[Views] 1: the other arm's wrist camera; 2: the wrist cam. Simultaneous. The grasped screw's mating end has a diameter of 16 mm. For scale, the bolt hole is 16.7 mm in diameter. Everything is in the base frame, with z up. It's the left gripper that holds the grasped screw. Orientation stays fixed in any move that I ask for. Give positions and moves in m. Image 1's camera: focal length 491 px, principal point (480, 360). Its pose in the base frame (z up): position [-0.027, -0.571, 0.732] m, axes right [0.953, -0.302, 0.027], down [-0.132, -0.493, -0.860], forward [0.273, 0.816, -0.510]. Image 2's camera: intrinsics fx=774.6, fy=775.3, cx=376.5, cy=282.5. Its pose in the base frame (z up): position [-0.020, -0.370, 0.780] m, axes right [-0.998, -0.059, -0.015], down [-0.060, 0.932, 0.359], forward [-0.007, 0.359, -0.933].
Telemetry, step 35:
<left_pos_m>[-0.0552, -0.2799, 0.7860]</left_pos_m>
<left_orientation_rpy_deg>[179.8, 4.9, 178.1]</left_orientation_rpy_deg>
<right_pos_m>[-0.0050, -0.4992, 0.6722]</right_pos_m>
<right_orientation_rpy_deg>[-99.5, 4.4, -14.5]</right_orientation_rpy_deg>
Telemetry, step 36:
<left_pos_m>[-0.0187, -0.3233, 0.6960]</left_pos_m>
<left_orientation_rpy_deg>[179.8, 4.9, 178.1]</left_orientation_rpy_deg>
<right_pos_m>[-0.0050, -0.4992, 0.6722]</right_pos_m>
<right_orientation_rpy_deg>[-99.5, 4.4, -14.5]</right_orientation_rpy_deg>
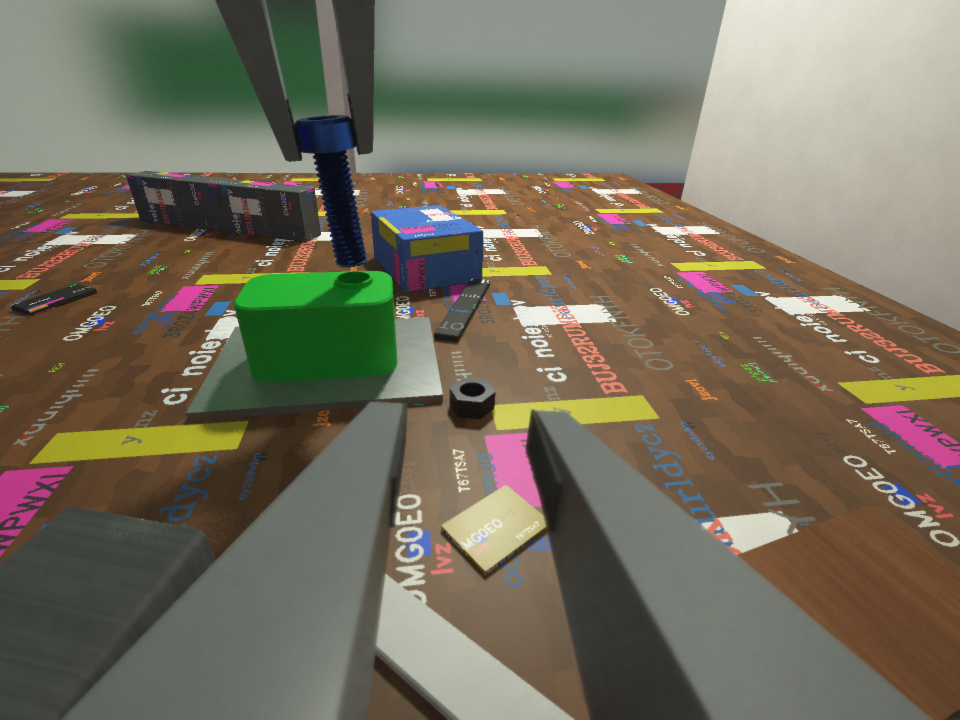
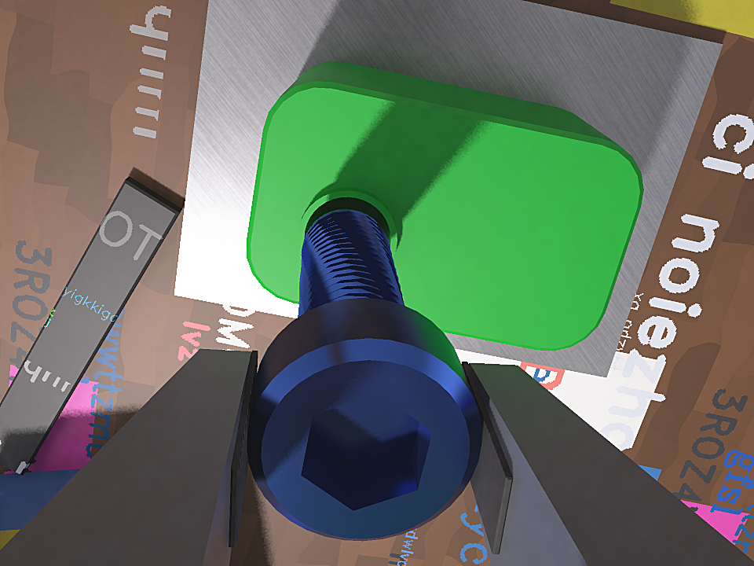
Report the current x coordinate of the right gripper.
-0.0050 m
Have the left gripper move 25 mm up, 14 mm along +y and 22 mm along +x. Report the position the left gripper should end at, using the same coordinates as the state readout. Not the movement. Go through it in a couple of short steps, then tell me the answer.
Now at [-0.0187, -0.3233, 0.6960]
Move by [0.0220, 0.0140, 0.0250]
x: -0.0187 + 0.0220 = 0.0033
y: -0.3233 + 0.0140 = -0.3093
z: 0.6960 + 0.0250 = 0.7210
=> [0.0033, -0.3093, 0.7210]
